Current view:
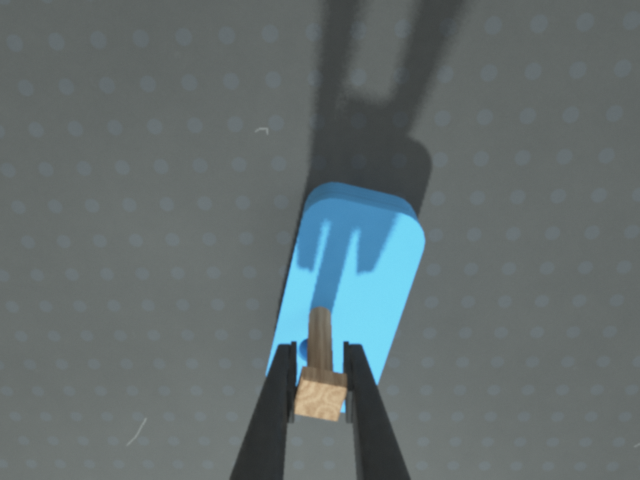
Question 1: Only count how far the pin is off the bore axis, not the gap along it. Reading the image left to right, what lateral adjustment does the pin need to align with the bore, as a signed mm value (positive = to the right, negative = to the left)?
-1.4 mm
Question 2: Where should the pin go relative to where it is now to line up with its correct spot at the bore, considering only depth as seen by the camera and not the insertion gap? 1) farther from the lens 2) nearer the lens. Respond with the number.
1
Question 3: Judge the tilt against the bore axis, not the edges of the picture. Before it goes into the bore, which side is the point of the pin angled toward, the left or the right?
It's angled toward the left.
